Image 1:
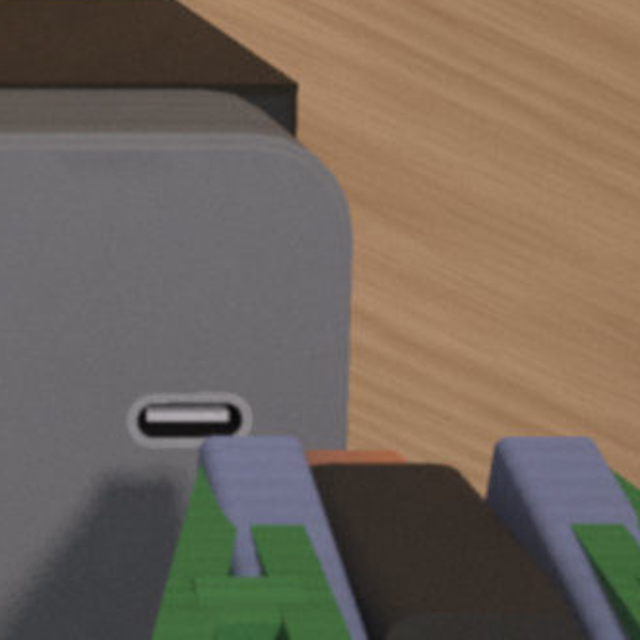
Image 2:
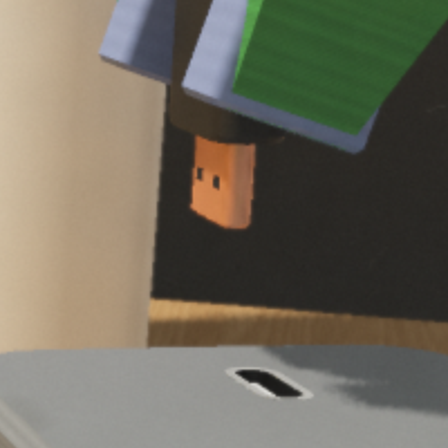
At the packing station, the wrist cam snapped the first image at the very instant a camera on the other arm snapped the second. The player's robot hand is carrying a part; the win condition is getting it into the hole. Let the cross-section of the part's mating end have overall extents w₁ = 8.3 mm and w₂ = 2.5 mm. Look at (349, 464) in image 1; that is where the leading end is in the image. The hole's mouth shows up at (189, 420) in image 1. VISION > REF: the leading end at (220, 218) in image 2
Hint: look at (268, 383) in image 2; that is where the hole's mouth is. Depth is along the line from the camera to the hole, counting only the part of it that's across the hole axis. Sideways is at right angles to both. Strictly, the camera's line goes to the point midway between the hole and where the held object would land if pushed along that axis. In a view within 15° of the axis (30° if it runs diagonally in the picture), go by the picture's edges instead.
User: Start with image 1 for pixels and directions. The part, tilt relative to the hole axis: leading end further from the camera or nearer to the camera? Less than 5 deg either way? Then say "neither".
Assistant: neither
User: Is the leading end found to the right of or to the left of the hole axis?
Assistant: right
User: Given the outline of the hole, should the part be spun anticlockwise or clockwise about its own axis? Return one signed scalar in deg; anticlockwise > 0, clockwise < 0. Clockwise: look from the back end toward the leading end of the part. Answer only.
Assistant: 0.0
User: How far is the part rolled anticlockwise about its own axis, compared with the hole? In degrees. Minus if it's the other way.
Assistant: 0.0
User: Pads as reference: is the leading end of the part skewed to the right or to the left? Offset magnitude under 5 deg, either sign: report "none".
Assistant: none
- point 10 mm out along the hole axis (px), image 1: (216, 471)
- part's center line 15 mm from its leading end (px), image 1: (412, 555)
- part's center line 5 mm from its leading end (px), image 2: (224, 157)
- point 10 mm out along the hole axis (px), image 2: (278, 256)
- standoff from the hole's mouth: 11 mm
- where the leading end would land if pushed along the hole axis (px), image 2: (210, 353)
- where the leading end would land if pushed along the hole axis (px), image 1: (308, 407)
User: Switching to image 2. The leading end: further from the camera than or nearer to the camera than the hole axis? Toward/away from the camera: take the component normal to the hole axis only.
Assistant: further
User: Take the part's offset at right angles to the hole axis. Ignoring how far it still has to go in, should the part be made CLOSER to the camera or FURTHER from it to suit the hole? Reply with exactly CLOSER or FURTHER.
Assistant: CLOSER
